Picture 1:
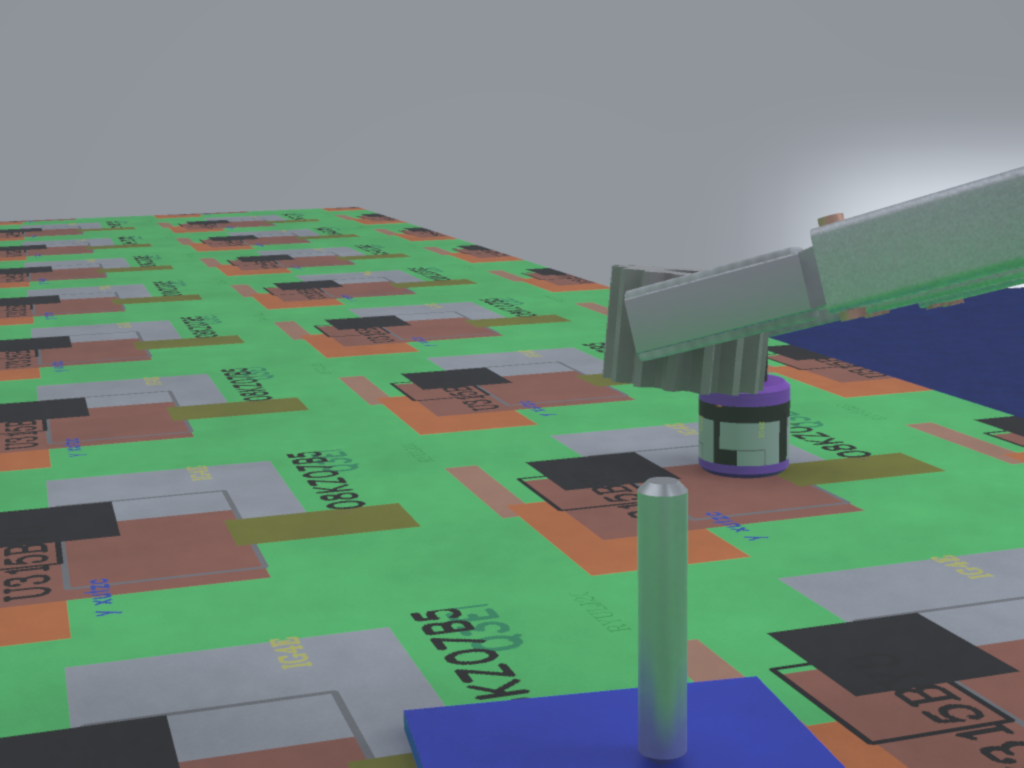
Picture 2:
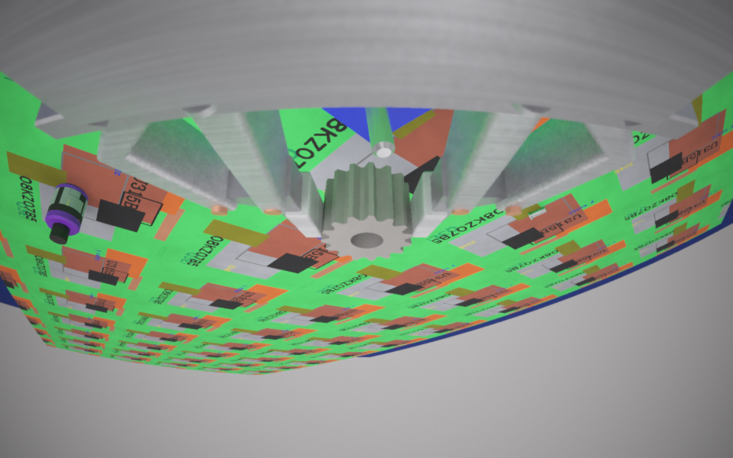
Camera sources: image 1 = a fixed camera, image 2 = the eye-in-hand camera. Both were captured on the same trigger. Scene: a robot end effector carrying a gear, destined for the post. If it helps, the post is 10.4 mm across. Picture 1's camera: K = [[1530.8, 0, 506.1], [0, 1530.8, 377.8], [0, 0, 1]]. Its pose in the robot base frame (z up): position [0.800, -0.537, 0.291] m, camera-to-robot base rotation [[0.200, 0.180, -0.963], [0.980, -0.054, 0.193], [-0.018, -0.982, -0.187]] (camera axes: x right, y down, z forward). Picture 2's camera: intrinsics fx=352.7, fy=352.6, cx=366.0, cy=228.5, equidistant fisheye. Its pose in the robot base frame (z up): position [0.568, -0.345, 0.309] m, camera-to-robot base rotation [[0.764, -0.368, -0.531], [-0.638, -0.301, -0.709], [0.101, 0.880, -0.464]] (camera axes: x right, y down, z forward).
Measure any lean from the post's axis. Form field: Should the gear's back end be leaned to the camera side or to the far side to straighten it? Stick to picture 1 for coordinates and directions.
The back end should be leaned 4° to the camera side.
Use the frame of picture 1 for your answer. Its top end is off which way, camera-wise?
Away from the camera.
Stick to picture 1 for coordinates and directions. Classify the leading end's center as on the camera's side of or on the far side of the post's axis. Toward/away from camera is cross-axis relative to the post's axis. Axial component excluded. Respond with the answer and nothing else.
Far side
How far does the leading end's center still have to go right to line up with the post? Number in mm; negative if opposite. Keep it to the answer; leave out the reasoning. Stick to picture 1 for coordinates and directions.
-4.0
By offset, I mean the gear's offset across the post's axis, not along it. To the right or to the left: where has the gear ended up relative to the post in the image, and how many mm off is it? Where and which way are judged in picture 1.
To the right, 4.0 mm
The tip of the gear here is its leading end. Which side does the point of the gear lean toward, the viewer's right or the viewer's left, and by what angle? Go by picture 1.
The viewer's left, 5°
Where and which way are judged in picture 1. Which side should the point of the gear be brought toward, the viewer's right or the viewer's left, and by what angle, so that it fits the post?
The viewer's right, 5°
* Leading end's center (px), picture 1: [682, 382]
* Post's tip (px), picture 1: [662, 480]
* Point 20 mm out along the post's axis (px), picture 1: [662, 385]
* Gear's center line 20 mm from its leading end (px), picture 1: [691, 287]
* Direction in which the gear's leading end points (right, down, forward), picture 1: [-0.08, 0.99, 0.12]
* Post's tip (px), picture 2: [383, 152]
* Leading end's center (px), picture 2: [366, 189]
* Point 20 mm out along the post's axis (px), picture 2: [390, 190]
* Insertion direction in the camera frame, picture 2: [-0.10, -0.88, 0.46]
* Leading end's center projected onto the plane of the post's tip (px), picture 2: [362, 153]
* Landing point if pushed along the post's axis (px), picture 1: [681, 470]
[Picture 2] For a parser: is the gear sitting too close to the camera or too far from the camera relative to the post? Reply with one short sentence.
It is too close to the camera.
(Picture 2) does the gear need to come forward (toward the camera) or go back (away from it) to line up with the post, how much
back, 1.5 mm
